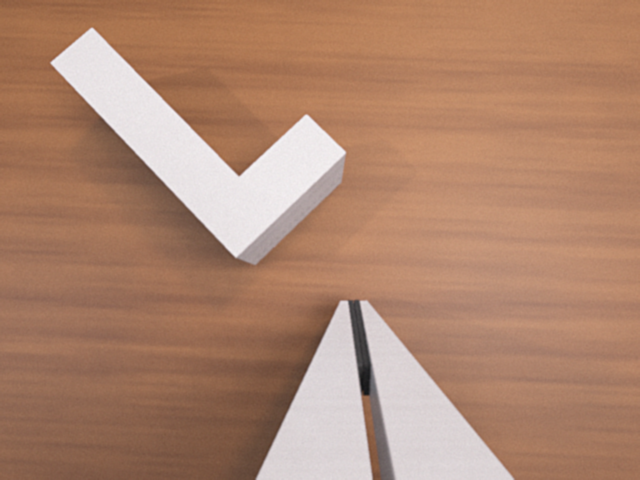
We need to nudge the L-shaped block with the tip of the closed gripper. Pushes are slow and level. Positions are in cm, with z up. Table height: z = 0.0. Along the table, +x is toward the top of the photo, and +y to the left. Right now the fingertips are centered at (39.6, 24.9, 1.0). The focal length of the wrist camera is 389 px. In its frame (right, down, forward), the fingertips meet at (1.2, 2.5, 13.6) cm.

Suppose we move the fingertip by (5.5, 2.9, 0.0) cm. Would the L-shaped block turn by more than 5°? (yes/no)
yes

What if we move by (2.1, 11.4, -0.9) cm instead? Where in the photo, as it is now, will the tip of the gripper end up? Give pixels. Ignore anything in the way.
(52, 256)
